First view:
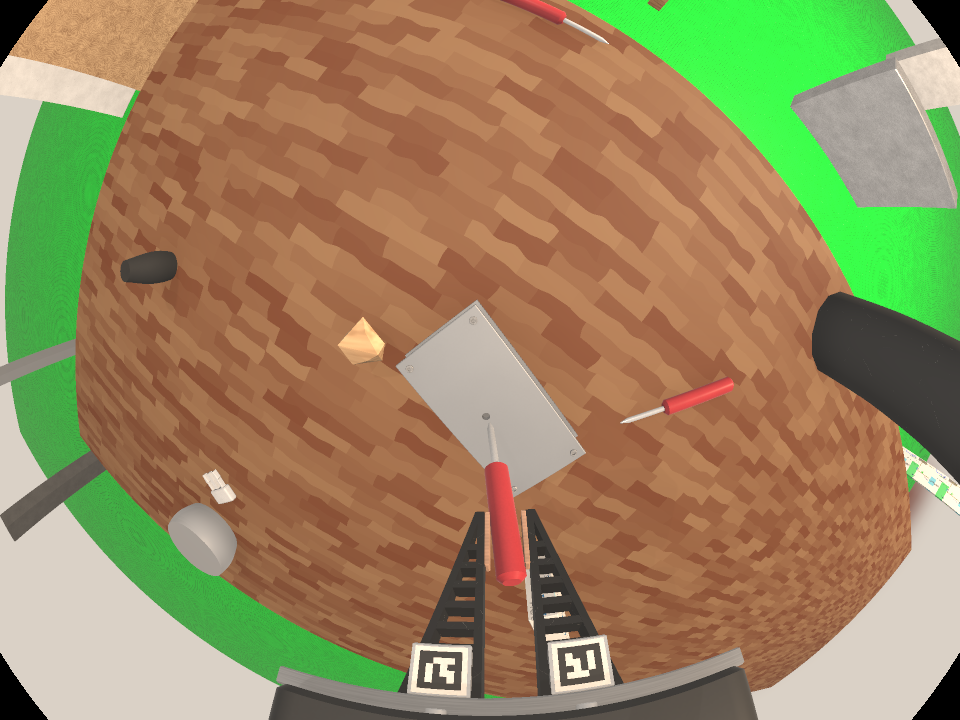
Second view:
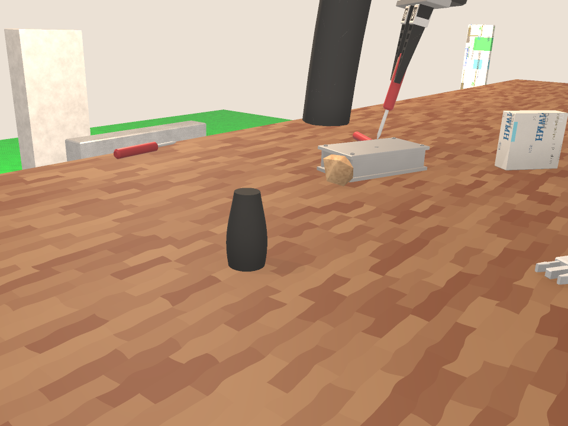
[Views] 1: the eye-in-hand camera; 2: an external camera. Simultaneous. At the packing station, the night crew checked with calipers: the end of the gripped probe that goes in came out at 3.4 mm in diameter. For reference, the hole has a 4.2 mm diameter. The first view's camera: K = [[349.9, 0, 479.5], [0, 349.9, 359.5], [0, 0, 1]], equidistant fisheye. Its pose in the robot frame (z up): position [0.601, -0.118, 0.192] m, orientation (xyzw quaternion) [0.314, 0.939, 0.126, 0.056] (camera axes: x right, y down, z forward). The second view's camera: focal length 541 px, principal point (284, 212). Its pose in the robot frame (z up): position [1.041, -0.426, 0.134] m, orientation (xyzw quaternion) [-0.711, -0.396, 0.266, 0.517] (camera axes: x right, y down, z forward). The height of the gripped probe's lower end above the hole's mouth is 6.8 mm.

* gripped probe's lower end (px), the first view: (489, 422)
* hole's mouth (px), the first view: (486, 416)
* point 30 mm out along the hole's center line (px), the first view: (485, 444)
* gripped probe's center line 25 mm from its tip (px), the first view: (494, 457)
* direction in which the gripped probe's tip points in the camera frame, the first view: [-0.07, -0.50, 0.86]
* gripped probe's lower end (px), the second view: (377, 139)
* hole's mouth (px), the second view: (376, 147)
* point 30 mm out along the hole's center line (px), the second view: (379, 116)
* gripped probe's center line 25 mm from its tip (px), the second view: (385, 115)
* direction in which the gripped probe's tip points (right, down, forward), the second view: [-0.28, 0.93, 0.24]
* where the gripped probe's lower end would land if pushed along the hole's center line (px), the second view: (376, 146)
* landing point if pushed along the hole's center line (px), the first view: (489, 416)
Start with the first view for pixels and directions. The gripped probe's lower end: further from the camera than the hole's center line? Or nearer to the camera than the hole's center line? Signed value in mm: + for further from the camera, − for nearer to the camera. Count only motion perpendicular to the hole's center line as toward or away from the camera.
0.0
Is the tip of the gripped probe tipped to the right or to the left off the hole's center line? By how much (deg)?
6° left
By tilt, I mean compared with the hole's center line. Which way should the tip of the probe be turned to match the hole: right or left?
Right
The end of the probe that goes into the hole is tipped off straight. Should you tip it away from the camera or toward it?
away
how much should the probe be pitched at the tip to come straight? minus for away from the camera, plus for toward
-14°
